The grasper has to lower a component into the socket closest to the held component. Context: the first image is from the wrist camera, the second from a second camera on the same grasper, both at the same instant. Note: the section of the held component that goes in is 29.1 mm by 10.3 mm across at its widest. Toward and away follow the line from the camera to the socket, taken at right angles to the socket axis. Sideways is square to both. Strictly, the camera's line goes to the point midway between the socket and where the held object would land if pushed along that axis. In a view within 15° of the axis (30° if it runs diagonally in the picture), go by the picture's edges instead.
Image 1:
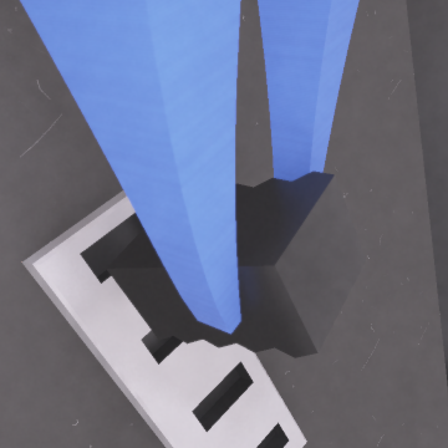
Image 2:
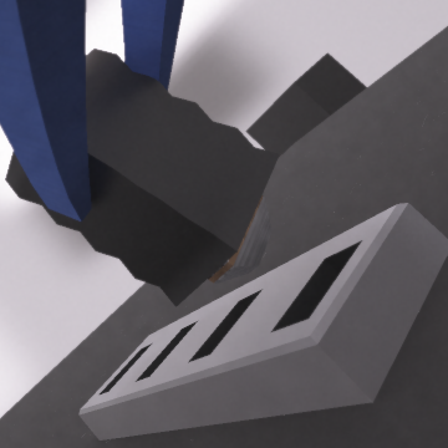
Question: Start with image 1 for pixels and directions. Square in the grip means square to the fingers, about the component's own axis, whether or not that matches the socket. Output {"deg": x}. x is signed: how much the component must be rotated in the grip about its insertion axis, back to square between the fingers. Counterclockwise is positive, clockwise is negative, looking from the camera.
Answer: {"deg": -4}
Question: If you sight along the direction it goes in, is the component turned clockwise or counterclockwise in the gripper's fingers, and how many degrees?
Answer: Counterclockwise, 4 degrees
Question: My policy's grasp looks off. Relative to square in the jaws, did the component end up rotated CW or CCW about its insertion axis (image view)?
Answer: CCW
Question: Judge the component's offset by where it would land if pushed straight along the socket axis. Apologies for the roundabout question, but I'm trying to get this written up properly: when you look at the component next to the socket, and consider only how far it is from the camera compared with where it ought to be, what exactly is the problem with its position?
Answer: It's too far from the camera
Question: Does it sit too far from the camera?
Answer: Yes.
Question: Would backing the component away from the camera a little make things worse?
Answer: Yes
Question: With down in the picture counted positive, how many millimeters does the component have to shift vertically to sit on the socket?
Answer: -7.9 mm
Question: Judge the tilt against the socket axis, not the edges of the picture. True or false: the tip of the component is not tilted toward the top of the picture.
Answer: True
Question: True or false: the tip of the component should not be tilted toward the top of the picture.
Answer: False
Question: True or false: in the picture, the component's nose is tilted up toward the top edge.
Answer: False
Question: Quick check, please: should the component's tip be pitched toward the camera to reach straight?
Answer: No
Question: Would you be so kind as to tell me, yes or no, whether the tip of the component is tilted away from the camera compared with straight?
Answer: No
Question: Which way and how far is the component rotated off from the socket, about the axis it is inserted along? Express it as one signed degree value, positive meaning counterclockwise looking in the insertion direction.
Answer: +4°
